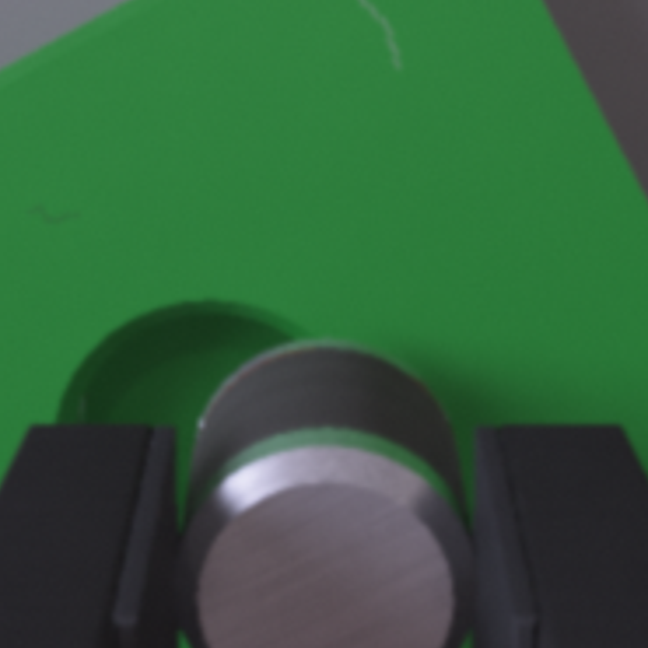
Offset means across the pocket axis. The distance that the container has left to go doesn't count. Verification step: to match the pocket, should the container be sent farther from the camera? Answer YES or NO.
YES
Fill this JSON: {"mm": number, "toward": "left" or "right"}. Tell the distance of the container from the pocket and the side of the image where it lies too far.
{"mm": 10.1, "toward": "right"}
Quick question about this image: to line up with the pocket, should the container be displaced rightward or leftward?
It should be displaced leftward.
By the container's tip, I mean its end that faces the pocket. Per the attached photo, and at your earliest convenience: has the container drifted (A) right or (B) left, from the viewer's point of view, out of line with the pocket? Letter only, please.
A
